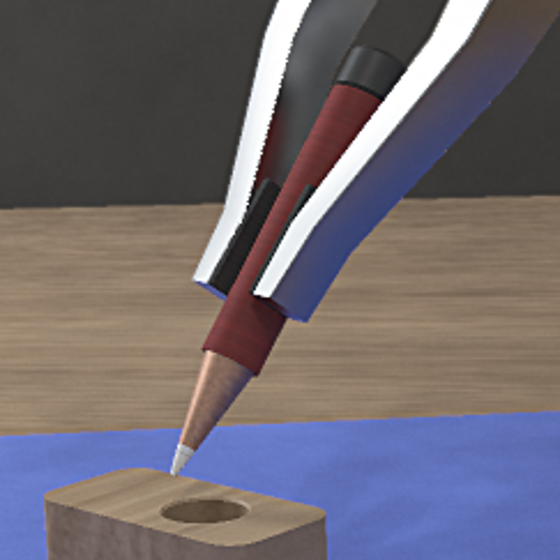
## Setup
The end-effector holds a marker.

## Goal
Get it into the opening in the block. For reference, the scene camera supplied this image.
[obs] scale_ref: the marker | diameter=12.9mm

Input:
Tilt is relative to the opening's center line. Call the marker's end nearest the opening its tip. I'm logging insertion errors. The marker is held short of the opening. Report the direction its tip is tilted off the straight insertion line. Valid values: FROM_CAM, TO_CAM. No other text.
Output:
TO_CAM
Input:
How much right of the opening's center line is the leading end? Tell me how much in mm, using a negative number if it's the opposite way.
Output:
-6.2
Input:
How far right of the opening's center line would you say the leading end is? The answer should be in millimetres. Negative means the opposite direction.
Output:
-6.2
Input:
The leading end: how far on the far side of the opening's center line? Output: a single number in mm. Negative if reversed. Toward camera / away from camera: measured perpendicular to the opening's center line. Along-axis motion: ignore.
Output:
3.5
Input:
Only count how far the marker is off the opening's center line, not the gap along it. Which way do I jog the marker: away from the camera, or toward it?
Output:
toward
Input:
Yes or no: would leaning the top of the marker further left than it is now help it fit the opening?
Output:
yes
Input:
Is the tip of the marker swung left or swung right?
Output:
It's swung left.
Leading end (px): [172, 475]
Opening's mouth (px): [205, 509]
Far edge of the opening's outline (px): [204, 497]
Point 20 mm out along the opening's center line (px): [201, 414]
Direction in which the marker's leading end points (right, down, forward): [-0.45, 0.89, -0.02]
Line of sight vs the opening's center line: 73°
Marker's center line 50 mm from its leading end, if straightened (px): [161, 231]
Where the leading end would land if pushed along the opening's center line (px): [174, 506]
